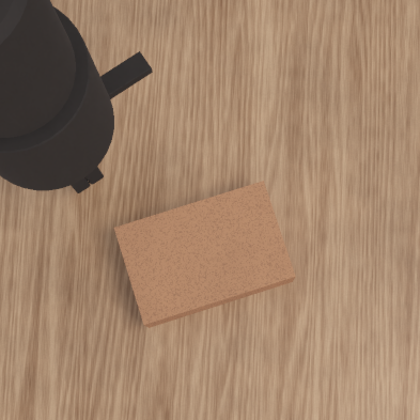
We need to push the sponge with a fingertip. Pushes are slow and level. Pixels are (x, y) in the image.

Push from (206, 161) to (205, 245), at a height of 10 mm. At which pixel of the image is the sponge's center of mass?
(205, 255)

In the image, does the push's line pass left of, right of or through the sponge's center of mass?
Through it

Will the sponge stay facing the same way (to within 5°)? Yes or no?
Yes
